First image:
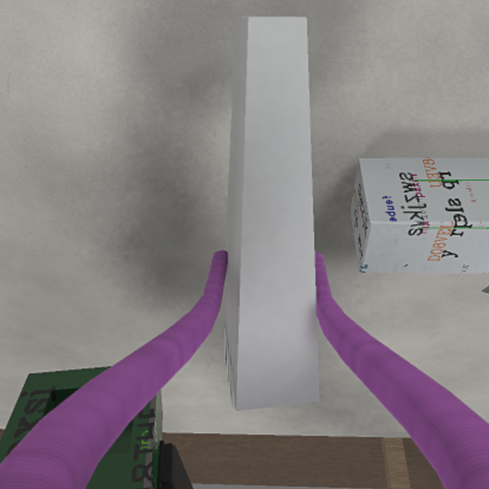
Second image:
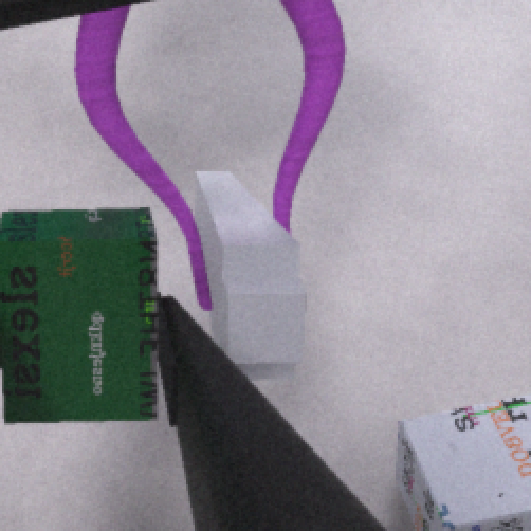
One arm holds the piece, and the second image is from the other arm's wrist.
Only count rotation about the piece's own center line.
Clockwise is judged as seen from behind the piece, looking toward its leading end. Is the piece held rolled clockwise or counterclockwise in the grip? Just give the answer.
counterclockwise

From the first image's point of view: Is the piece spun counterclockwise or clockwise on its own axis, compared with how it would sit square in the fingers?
counterclockwise

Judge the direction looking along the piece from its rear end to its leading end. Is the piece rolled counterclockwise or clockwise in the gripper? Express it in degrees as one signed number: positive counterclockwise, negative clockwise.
10

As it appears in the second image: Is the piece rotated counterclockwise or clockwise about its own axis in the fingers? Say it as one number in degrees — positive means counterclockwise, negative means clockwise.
-10
